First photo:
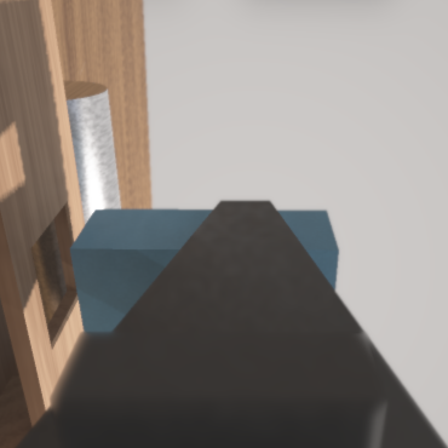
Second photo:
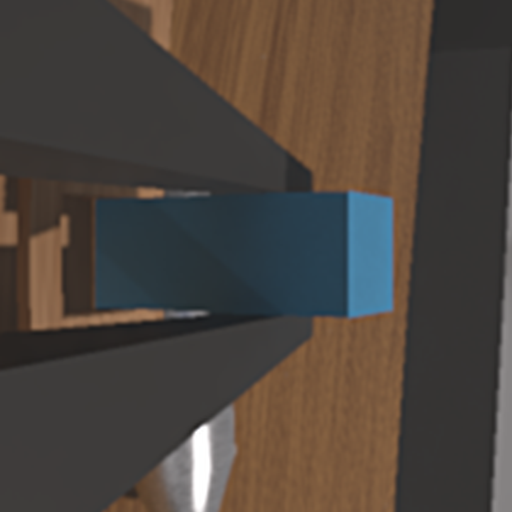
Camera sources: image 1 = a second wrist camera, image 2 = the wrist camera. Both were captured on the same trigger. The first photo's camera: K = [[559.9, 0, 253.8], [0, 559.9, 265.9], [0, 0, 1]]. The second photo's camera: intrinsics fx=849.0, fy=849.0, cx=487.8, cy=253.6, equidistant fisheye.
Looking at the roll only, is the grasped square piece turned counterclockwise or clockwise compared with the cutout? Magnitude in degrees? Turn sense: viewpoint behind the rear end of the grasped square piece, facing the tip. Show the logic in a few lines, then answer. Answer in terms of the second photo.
Across its tip, its midline runs from (127, 305) to (128, 201)
Matched to the cutout, that would run from (127, 305) to (128, 201)
So it's rolled about 0°
Answer: 0°
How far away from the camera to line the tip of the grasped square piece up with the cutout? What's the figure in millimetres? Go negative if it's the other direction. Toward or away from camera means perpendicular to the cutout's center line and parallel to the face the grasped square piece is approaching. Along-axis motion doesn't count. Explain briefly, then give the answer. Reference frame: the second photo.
The second photo: tip at (127, 253), cutout at (100, 255)
The first photo: tip at (89, 269), cutout at (60, 272)
Let g be the gap along the axis, d the offset away from the second photo's camera, and s the offset downward in the second photo
s ≈ -0.4 mm
In the second photo it looks 6.0 mm out along the axis: 0.76 g + 0.65 d = 6.0
In the first photo it looks 6.8 mm out along the axis: 0.95 g + 0.28 d + 0.16 s = 6.8
Solving: g = 6.9 mm, d = 1.2 mm
Answer: -1.2
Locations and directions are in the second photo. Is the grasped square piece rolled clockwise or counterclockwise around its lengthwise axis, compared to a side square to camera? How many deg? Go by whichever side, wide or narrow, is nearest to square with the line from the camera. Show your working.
Across its tip, its midline runs from (127, 305) to (128, 201)
Square to the camera, that would run from (127, 305) to (128, 201)
So it's rolled about 0°
Answer: 0°
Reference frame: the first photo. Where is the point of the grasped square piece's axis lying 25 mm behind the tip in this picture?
(192, 269)
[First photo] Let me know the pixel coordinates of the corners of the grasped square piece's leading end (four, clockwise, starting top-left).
(95, 208), (105, 285), (84, 334), (69, 248)
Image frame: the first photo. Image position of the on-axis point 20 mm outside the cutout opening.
(142, 273)
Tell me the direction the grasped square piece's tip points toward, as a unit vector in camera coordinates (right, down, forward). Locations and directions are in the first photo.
[-1.00, -0.01, -0.01]
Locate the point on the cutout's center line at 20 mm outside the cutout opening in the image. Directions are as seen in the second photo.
(172, 255)
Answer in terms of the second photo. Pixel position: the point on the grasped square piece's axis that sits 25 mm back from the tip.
(222, 253)
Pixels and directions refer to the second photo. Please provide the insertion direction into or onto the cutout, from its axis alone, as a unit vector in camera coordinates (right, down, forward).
[-0.97, 0.00, 0.24]
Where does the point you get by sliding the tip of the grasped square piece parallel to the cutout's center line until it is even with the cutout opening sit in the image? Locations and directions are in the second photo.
(103, 253)
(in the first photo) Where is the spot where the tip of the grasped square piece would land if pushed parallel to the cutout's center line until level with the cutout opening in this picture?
(61, 269)
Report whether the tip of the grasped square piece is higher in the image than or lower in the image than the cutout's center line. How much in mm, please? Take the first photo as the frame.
0.9 mm higher
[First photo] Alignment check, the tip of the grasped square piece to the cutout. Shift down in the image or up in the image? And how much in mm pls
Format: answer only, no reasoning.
0.9 mm down
